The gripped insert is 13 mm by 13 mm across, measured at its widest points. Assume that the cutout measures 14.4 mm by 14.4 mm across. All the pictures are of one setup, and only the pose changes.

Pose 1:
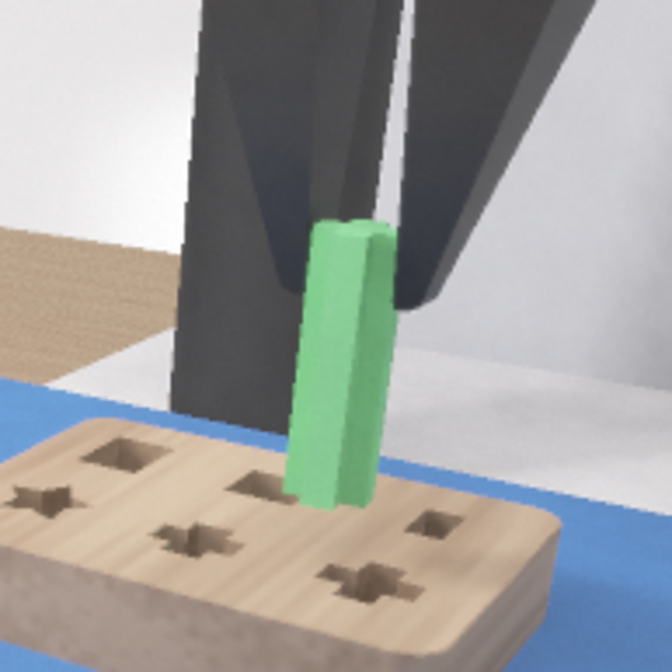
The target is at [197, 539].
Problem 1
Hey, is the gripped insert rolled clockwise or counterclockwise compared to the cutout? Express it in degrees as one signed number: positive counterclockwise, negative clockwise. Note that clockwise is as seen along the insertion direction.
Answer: +5.8
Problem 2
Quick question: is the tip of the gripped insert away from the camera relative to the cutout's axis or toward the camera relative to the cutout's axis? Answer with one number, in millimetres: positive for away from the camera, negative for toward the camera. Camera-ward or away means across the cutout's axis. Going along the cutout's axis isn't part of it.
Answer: -3.1

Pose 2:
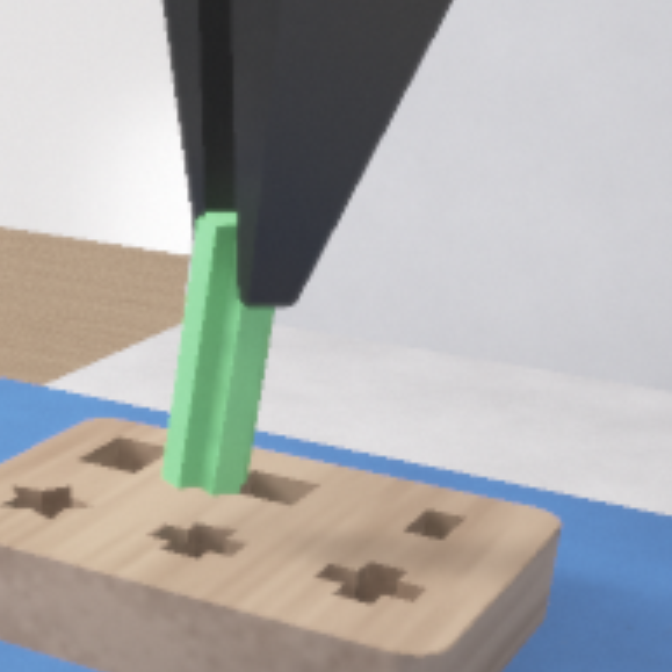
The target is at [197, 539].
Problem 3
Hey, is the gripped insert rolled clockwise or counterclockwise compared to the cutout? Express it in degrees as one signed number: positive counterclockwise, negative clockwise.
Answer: -32.3

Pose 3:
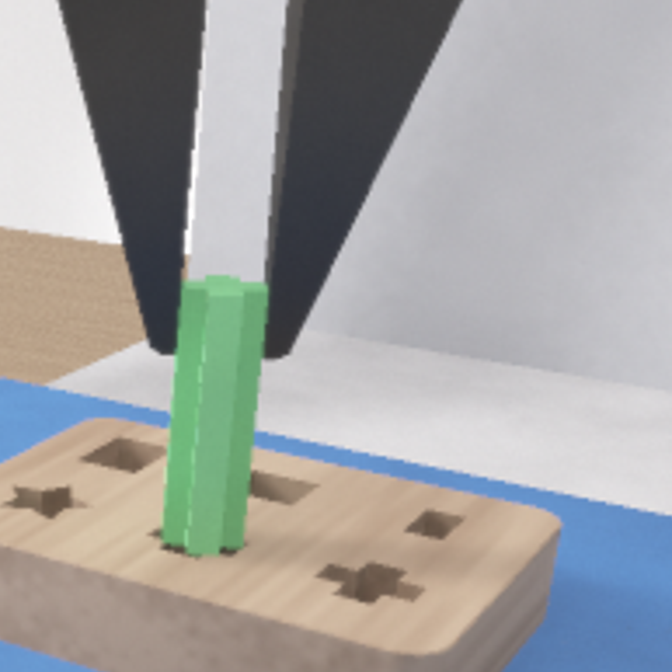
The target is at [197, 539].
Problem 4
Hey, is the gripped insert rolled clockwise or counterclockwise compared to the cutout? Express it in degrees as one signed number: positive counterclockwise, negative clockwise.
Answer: +27.5
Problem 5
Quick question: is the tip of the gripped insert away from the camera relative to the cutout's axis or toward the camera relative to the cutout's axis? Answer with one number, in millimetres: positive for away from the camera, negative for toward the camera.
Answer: -2.0

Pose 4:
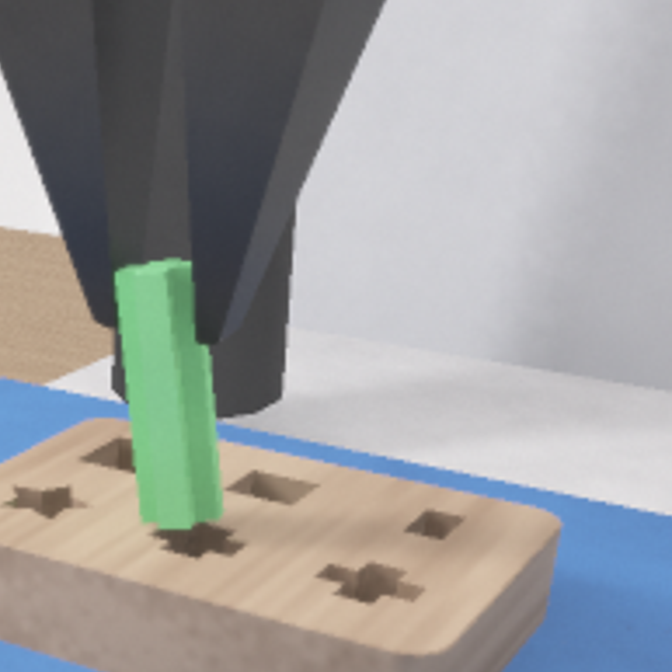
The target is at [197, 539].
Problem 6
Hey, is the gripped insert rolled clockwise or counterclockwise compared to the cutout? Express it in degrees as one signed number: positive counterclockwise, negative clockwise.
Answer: +15.0
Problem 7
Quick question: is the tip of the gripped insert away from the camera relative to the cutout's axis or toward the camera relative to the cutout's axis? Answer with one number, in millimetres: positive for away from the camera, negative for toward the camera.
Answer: +5.5

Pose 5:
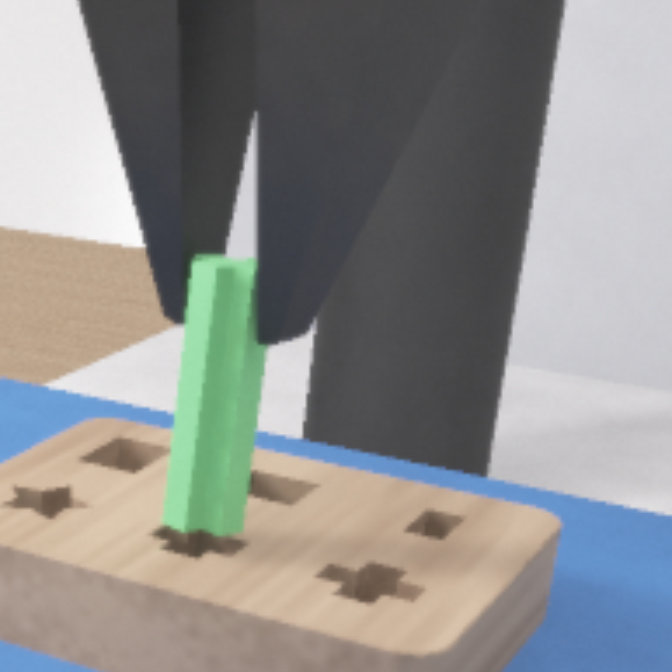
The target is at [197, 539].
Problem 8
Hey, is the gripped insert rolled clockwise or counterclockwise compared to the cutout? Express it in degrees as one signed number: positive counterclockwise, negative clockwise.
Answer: -20.4
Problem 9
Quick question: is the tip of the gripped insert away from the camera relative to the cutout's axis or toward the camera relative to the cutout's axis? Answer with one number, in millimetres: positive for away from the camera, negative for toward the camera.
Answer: -1.9

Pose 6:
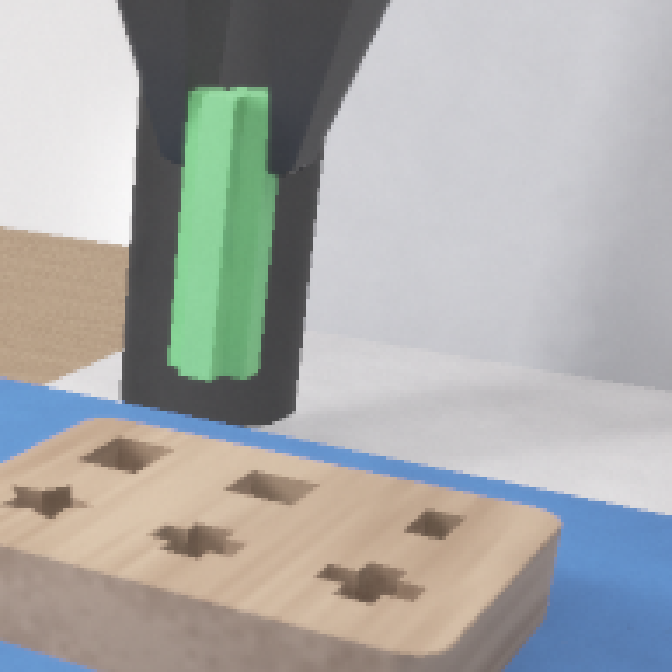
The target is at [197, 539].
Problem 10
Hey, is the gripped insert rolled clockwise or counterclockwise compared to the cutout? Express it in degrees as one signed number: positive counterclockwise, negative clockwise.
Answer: 0.0
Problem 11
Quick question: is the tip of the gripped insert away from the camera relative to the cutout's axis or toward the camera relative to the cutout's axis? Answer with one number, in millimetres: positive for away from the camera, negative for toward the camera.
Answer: 0.0

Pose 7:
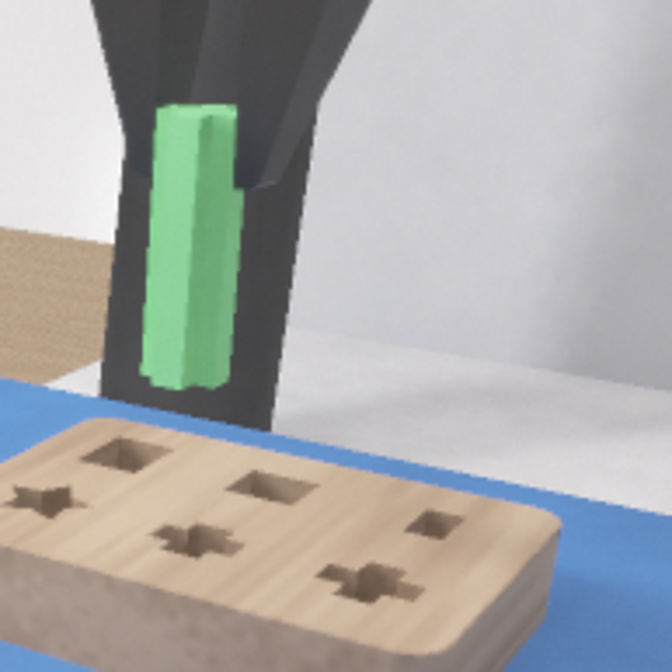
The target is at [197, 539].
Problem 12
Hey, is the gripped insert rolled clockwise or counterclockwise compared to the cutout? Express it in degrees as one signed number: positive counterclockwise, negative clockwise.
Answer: -0.4
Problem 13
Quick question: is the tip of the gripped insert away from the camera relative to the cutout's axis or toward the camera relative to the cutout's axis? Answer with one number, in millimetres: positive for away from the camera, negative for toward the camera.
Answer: +4.9

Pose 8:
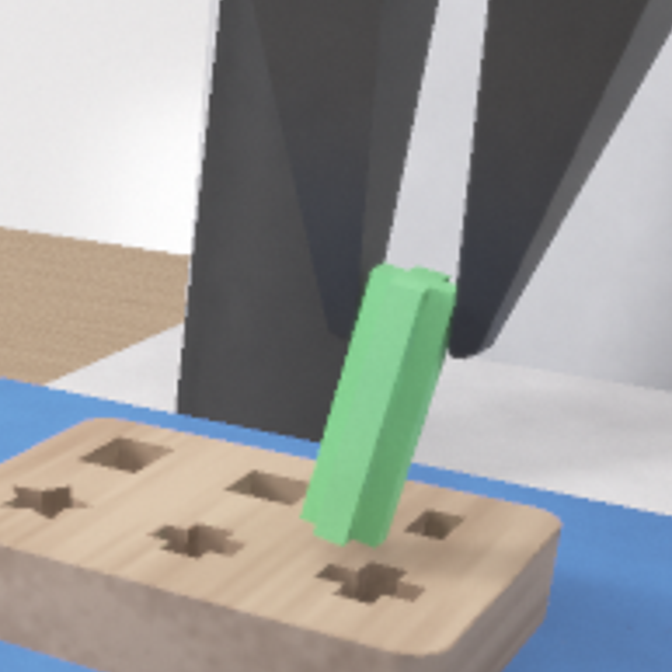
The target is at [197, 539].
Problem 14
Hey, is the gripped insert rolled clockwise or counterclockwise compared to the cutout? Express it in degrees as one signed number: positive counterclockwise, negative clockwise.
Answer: +0.5
